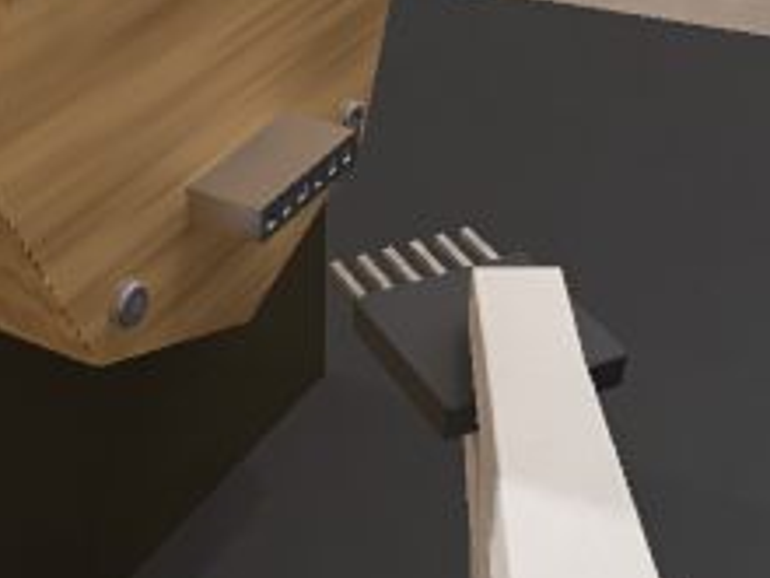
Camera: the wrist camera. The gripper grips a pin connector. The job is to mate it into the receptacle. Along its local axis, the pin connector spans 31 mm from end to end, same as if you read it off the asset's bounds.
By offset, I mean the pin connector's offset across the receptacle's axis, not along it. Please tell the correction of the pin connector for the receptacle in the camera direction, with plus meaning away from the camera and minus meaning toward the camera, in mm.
-4.9 mm
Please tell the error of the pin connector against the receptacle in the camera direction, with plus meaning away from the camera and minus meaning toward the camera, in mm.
+4.9 mm
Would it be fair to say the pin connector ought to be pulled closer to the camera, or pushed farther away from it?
pulled
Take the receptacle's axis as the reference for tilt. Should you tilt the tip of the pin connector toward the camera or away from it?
toward
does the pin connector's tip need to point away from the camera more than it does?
no
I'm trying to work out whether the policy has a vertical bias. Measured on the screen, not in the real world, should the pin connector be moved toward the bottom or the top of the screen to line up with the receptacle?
Top
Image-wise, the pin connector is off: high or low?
Low
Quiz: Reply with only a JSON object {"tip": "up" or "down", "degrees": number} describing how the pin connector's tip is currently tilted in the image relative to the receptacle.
{"tip": "up", "degrees": 20}
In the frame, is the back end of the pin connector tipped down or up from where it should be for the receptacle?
down
